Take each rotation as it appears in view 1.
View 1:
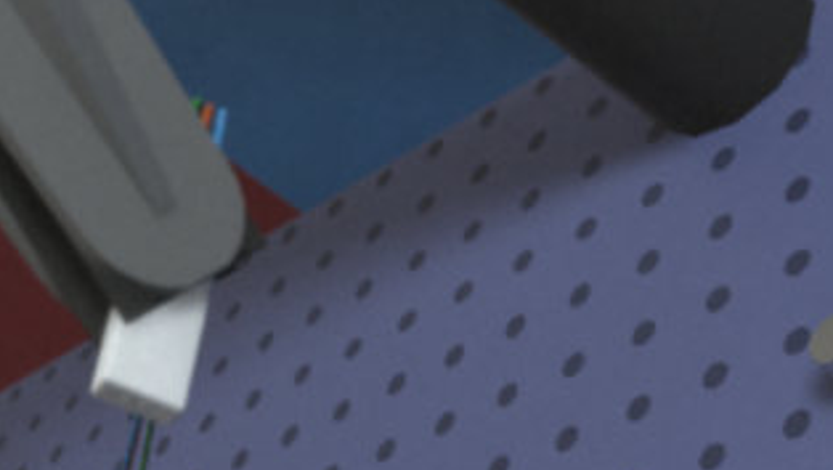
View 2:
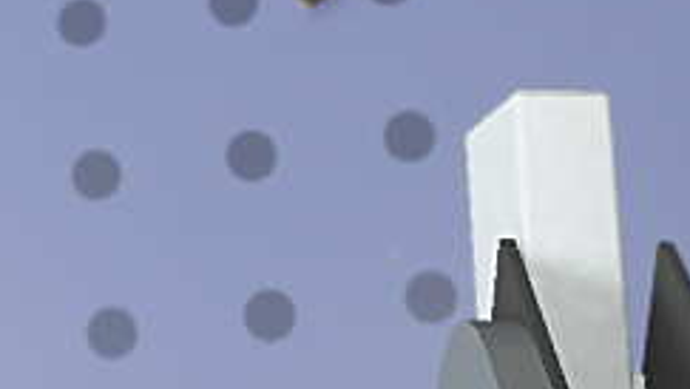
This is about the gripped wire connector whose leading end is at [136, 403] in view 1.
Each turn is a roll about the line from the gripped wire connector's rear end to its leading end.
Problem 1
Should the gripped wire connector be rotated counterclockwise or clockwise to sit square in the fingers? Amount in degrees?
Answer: 4° clockwise
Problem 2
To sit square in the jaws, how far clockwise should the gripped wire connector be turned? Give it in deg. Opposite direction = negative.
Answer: 4
